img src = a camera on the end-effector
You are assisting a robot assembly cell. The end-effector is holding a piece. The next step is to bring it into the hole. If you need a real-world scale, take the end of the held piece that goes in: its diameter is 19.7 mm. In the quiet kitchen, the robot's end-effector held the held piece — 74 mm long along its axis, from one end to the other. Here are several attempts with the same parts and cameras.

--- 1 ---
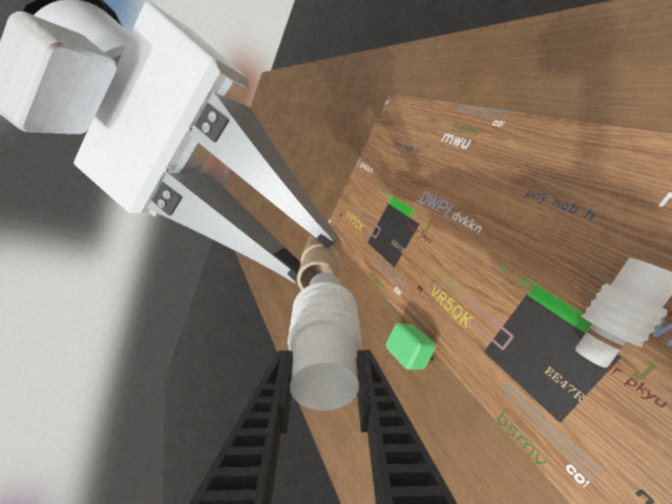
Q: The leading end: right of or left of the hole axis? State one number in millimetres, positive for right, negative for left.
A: 5.4
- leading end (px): [325, 285]
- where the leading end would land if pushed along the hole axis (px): [326, 279]

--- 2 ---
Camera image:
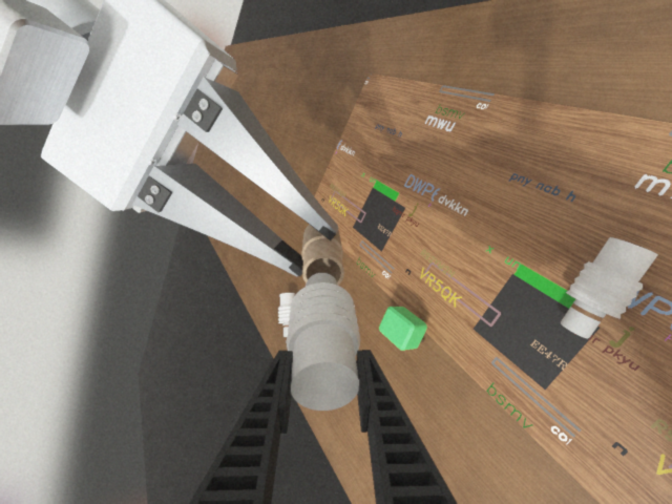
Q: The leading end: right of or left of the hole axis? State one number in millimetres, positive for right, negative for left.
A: -1.4
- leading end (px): [321, 285]
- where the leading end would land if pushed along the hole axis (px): [321, 279]

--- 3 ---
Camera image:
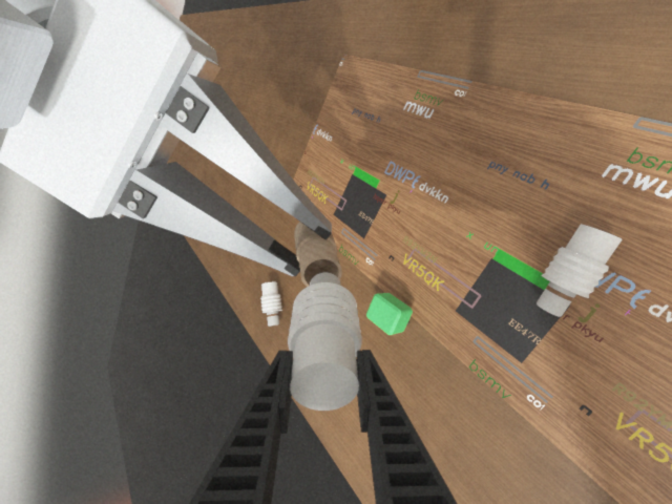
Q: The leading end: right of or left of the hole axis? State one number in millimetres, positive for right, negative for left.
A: 0.8
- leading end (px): [325, 285]
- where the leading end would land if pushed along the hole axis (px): [323, 277]

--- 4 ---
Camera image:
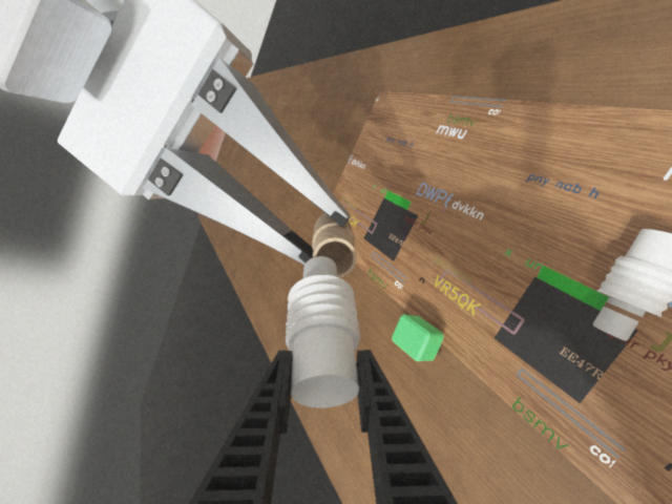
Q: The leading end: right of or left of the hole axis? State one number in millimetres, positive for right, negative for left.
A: -8.7
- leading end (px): [320, 268]
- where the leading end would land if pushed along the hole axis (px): [320, 266]
